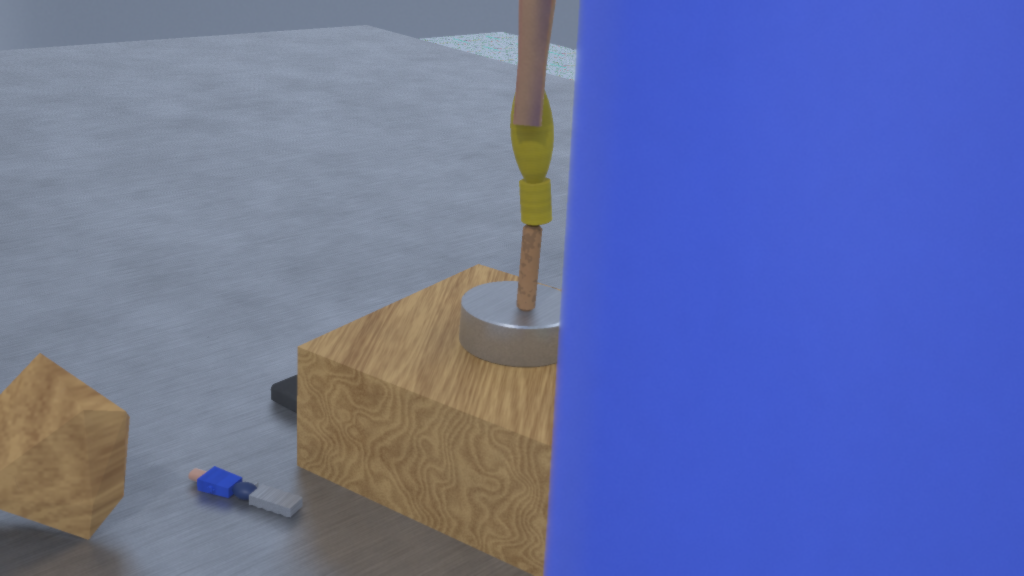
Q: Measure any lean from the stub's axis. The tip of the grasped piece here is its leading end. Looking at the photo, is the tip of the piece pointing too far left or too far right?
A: It's pointing too far right.
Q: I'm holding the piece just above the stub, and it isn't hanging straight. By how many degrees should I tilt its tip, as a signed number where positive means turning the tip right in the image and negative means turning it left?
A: -8°
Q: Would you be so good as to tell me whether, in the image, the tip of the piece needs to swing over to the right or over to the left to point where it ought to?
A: It needs to swing 8° over to the left.
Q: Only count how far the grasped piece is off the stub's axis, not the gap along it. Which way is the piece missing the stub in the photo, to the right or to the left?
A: It's missing it to the right.
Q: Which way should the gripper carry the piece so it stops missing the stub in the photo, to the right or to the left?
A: It should carry it to the left.
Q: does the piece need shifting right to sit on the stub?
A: no
